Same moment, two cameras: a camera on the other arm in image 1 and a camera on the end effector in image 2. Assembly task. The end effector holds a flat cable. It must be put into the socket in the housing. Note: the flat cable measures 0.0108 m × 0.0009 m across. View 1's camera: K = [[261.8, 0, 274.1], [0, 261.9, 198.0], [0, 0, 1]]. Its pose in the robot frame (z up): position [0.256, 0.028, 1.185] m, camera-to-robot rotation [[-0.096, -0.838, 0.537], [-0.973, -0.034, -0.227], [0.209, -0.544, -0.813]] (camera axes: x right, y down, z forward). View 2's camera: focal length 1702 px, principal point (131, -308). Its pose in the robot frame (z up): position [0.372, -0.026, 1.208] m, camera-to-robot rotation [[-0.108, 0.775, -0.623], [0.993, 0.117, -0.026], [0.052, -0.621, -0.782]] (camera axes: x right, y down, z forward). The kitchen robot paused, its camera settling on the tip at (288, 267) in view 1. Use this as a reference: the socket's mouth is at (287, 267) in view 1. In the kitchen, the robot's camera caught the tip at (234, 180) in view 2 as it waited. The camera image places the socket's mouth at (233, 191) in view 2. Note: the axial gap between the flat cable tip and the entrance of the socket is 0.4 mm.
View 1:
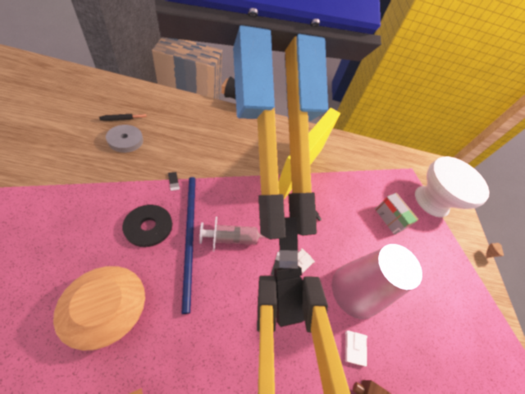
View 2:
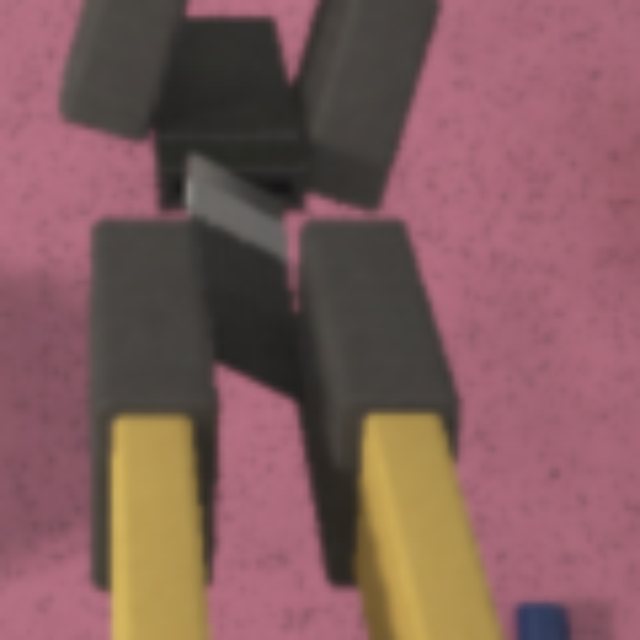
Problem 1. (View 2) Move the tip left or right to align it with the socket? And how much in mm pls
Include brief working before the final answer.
Tip at (234, 180), socket at (233, 191)
Gap along the axis ≈ 0.4 mm
Pushed straight in, it lands at (234, 178)
Its miss has a component of 2.7 px right
Scale that way ≈ 9.86 px/mm
Offset = 2.7 / 9.86 = 0.3 mm
Final answer: 0.3 mm left
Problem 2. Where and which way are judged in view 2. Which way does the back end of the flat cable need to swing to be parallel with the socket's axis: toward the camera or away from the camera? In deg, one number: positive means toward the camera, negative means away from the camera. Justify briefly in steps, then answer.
If it were straight, the flat cable would be seen about 34° from end-on
It's seen about 34° from end-on
Its back end leans 34 - 34 = 0°
Final answer: 0
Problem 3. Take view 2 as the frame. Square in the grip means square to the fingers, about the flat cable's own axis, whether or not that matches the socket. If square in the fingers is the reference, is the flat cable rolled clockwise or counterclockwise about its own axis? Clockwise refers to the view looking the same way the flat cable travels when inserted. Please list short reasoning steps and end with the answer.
Across its tip, its midline runs from (189, 156) to (280, 204)
Square in the fingers, that would run from (181, 179) to (288, 181)
So it's rolled about 29° clockwise
Final answer: clockwise
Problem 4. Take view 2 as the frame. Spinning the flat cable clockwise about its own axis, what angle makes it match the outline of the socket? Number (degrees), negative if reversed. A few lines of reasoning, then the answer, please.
Across its tip, its midline runs from (189, 156) to (280, 204)
Matched to the socket, that would run from (181, 179) to (288, 181)
So it's rolled about 29° clockwise
Final answer: -29
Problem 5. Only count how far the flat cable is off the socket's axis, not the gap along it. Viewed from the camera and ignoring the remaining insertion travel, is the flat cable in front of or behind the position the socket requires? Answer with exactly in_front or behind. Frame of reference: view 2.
in_front
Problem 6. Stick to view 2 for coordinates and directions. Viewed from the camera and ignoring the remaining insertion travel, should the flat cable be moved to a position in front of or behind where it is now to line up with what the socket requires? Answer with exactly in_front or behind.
behind
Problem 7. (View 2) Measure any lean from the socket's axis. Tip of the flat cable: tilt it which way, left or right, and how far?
3° to the left
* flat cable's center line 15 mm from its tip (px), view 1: (288, 241)
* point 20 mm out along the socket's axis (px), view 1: (286, 233)
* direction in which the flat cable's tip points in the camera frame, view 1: [0.01, 1.00, 0.02]
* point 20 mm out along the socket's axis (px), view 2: (253, 320)
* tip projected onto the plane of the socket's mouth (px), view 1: (288, 268)
